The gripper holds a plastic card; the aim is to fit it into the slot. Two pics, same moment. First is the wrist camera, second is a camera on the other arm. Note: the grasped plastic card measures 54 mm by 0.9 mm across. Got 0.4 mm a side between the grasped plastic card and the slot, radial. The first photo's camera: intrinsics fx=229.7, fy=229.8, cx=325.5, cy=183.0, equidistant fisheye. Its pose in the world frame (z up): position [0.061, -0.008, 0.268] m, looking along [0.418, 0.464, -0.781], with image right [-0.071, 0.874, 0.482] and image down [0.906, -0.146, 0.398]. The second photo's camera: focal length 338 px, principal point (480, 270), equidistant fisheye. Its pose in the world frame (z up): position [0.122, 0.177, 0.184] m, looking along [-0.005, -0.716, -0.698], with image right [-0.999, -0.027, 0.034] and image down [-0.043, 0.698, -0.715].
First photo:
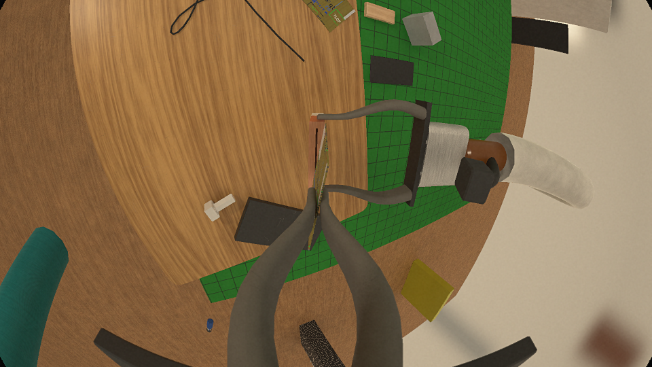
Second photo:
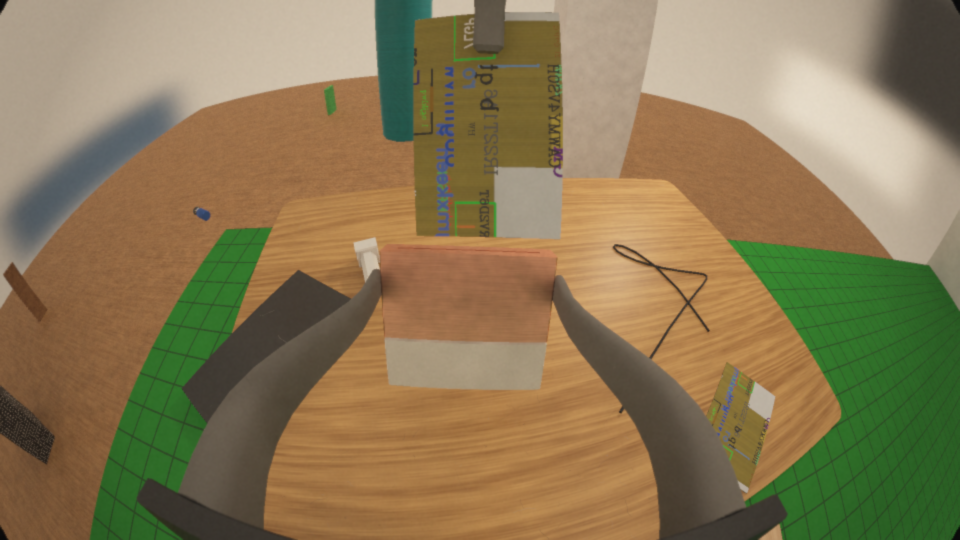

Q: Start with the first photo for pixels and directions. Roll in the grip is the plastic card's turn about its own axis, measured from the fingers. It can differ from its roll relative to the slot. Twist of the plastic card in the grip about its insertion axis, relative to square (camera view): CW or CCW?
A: CW

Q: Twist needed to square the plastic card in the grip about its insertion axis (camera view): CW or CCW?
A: CCW

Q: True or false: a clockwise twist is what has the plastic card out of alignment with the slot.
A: True

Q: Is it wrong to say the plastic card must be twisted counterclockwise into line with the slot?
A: No

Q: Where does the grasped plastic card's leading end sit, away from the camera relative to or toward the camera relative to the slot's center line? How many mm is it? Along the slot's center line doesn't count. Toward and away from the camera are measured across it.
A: toward, 6.6 mm

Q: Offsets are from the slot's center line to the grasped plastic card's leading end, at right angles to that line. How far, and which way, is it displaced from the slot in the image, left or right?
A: 2.5 mm right

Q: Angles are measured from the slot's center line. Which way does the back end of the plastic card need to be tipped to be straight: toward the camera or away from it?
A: The back end needs to be tipped toward the camera.

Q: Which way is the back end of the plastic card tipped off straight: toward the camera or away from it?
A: The back end is tipped away from the camera.
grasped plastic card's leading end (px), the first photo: (319, 154)
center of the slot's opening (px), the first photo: (315, 159)
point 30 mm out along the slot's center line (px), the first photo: (315, 171)
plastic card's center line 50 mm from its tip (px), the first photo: (318, 181)
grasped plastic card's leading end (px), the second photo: (486, 237)
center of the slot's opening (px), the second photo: (468, 249)
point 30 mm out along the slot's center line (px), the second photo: (471, 170)
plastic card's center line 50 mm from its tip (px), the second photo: (486, 100)
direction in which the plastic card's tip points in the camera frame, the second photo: [0.01, 0.96, 0.28]
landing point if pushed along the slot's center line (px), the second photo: (486, 252)
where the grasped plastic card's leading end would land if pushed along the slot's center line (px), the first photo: (319, 152)

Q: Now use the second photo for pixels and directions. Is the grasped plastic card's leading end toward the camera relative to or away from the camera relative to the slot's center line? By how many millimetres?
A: toward, 2.4 mm

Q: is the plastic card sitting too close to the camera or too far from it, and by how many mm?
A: too close to the camera, 2.4 mm
